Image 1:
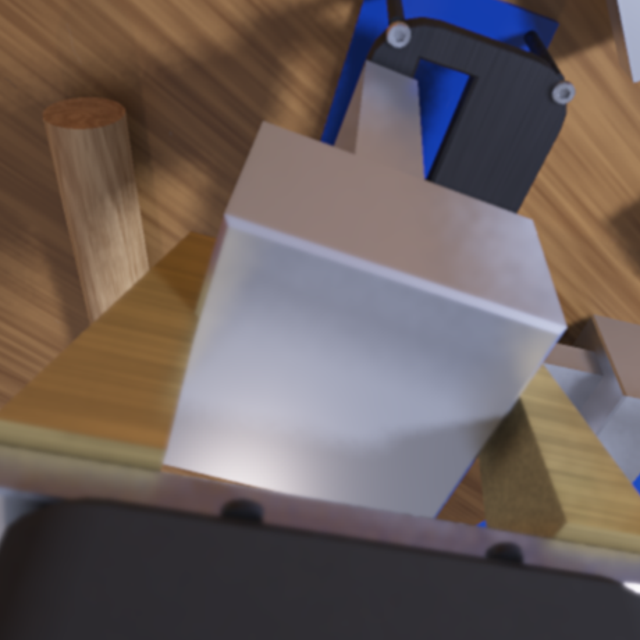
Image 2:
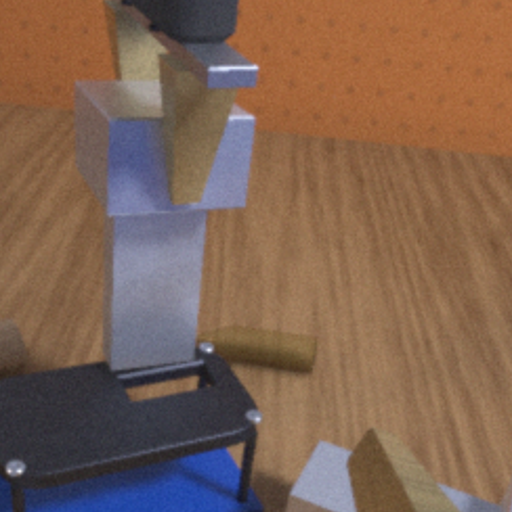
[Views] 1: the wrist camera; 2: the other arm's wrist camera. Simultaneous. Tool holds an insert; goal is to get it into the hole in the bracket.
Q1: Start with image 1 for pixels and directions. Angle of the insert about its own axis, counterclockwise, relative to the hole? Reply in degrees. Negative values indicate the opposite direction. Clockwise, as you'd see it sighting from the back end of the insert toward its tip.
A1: -3

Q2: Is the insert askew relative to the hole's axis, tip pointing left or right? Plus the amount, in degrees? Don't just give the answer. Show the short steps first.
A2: Tip at (368, 129)
50 mm back along its center line: (361, 212)
If it were straight, that would be at (370, 220)
The difference has a component of 7.9 px left
At about 4.23 px/mm, that's 7.9 / 4.23 = 1.9 mm
Its back end leans asin(1.9 / 50) = 2° that way, so its tip points right
So: 2 degrees right

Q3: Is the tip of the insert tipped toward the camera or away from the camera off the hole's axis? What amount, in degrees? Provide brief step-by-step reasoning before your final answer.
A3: Tip at (368, 129)
50 mm back along its center line: (361, 212)
If it were straight, that would be at (370, 220)
The difference has a component of 8.8 px toward the camera
At about 3.6 px/mm, that's 8.8 / 3.6 = 2.4 mm
Its back end leans asin(2.4 / 50) = 3° that way, so its tip points away from the camera
So: 3 degrees away

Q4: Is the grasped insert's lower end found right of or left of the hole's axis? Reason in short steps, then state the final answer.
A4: Tip at (368, 129), hole at (424, 129)
Gap along the axis ≈ 2.4 mm
Pushed straight in, it lands at (368, 125)
Its miss has a component of 55.0 px left
Scale that way ≈ 3.34 px/mm
Offset = 55.0 / 3.34 = 16.5 mm
So: Left

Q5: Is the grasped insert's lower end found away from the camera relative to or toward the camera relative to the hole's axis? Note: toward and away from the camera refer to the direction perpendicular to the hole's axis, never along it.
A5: Toward
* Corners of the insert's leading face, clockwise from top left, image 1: (366, 60), (417, 80), (370, 190), (323, 173)
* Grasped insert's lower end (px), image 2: (148, 356)
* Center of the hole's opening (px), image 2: (169, 380)
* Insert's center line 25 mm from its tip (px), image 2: (150, 307)
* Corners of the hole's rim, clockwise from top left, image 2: (120, 376), (203, 361), (218, 383), (132, 400)
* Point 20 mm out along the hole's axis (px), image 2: (171, 342)
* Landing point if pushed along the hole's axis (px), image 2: (147, 360)

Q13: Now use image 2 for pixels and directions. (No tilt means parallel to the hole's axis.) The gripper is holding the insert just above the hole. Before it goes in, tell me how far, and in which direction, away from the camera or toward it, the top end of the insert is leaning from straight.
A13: 4 degrees, away from the camera

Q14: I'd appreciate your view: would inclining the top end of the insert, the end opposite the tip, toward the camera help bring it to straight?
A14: Yes
